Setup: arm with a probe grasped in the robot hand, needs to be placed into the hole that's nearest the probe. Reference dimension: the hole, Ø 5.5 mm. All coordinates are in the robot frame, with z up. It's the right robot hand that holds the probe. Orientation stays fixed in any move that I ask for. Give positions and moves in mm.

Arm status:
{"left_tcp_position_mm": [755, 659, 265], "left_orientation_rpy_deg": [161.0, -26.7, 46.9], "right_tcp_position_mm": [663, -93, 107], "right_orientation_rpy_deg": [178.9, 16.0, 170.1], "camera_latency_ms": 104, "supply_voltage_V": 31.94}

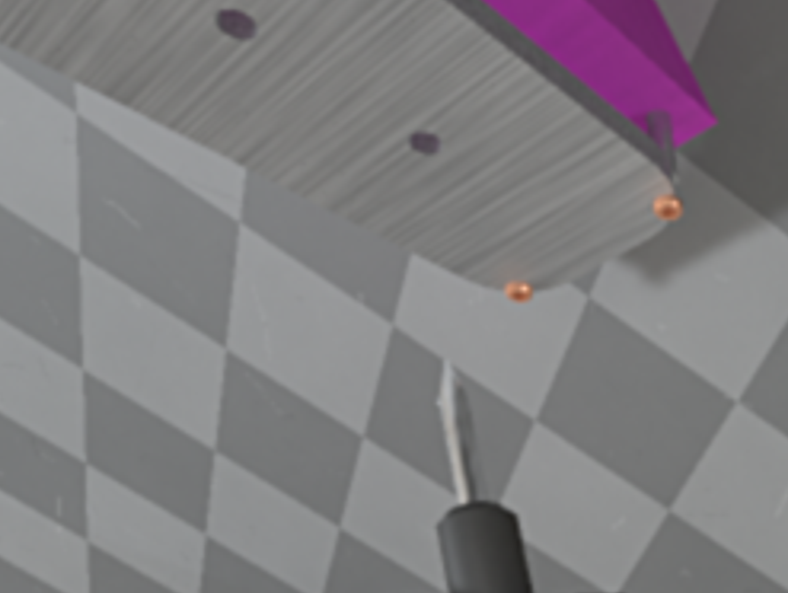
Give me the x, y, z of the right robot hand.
[663, -93, 107]
